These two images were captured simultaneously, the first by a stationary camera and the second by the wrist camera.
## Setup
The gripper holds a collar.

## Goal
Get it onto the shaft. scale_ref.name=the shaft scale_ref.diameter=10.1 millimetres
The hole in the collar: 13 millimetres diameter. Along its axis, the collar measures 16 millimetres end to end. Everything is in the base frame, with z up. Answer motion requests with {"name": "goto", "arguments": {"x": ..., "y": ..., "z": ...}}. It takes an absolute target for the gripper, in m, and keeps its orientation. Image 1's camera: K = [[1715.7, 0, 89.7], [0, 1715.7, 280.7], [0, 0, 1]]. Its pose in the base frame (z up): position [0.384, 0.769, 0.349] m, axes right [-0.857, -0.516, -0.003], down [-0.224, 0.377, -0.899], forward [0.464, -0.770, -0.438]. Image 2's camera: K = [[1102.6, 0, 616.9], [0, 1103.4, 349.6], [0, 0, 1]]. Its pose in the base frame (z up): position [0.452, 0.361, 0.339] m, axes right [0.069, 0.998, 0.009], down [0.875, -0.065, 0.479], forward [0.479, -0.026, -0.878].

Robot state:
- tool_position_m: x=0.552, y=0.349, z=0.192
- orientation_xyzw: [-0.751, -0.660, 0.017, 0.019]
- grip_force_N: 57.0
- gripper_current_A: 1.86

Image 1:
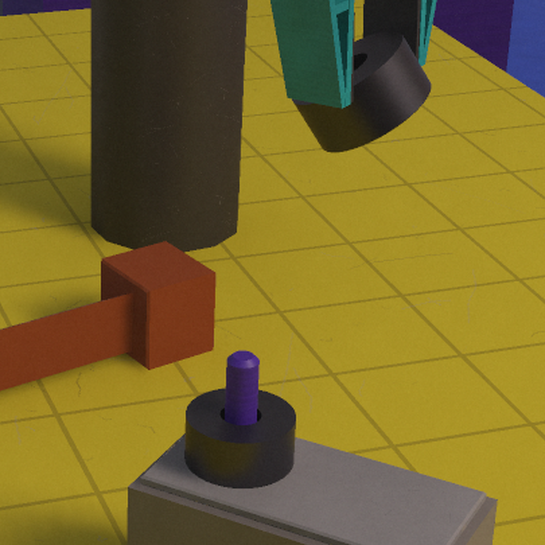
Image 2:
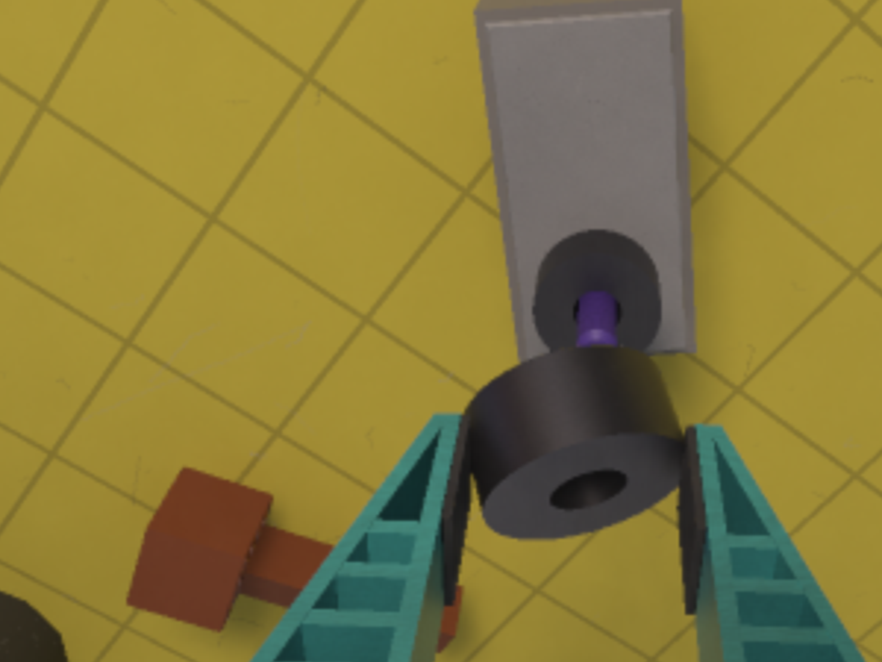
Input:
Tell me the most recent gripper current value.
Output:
1.86 A
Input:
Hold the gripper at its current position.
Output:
{"name": "goto", "arguments": {"x": 0.552, "y": 0.349, "z": 0.192}}
